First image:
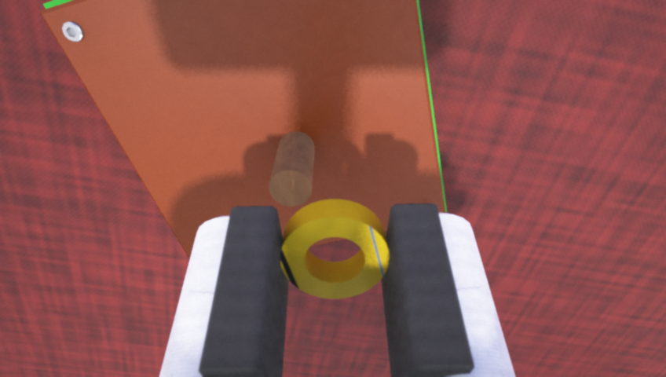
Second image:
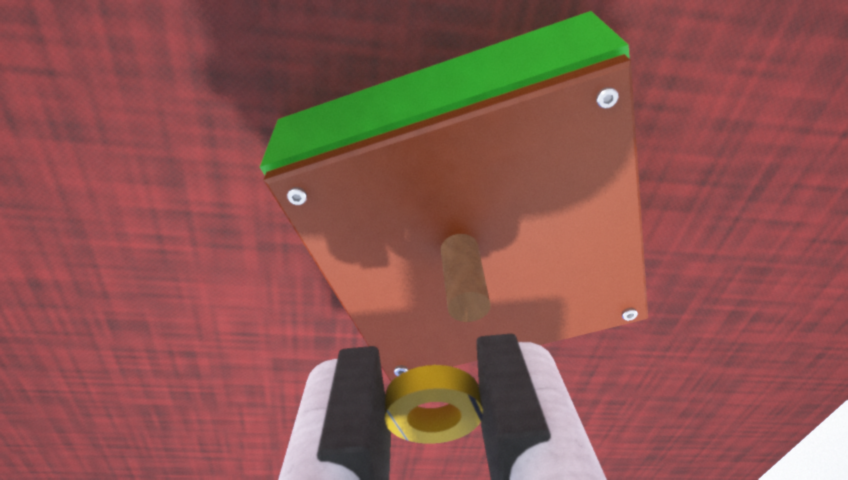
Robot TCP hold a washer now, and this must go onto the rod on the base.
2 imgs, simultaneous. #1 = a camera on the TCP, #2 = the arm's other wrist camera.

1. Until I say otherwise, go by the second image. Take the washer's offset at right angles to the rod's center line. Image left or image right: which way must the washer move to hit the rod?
Image right
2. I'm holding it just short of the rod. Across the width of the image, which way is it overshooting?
To the left.
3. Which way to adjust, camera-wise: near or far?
Near.
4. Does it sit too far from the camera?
Yes.
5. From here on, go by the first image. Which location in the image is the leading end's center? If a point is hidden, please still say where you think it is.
[334, 240]
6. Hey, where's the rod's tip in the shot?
[290, 188]
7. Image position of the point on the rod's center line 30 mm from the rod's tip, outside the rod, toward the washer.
[273, 294]
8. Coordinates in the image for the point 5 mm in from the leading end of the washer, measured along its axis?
[334, 260]
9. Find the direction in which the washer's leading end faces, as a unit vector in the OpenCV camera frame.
[-0.01, -0.53, 0.85]
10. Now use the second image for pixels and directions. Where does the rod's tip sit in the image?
[469, 307]
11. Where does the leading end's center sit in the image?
[432, 393]
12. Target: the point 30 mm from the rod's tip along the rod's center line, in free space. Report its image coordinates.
[490, 437]
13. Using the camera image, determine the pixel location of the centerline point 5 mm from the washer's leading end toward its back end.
[434, 417]
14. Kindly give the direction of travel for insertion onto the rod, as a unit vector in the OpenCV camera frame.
[-0.05, -0.63, 0.78]
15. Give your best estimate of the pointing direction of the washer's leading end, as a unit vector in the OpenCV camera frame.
[-0.05, -0.63, 0.78]
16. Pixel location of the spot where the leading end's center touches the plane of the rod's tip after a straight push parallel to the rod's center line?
[426, 316]
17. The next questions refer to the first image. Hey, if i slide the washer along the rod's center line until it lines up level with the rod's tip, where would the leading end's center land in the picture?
[333, 182]
